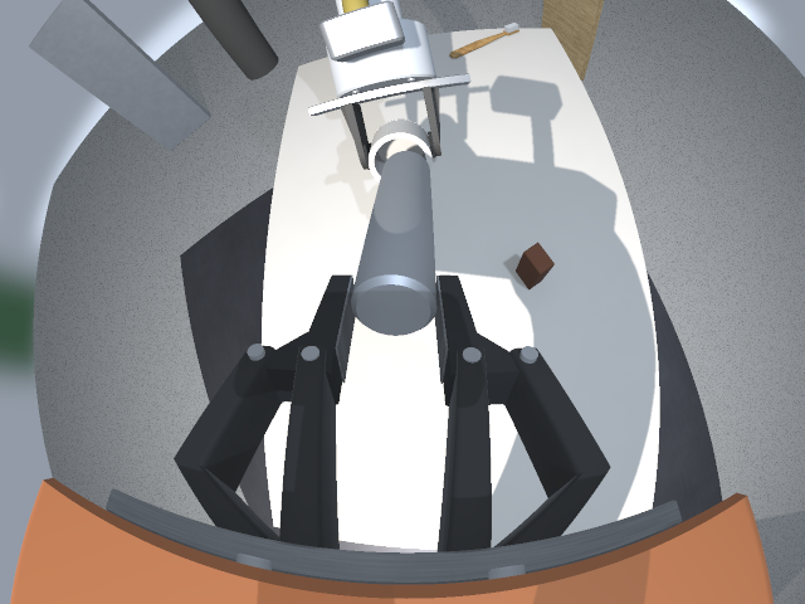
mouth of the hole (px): (400, 162)
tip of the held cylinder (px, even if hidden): (406, 171)
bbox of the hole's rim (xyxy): [374, 138, 426, 184]
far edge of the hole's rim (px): (400, 184)
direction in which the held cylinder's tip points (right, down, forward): [0.05, -0.71, 0.70]
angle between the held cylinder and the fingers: 6 degrees
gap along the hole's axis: 11.7 mm
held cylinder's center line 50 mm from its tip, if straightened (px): (406, 218)
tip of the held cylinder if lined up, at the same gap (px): (400, 170)
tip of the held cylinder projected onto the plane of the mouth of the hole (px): (406, 163)
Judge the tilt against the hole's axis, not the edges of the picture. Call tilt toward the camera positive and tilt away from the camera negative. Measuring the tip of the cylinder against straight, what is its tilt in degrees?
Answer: -4°
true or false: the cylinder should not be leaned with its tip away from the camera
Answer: true
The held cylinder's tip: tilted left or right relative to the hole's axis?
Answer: right
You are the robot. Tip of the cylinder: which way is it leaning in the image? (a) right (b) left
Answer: a
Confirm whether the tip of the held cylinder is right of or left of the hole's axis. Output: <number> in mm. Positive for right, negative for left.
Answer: 3.9
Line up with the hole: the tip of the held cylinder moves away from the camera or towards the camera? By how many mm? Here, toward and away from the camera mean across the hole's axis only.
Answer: towards, 0.8 mm
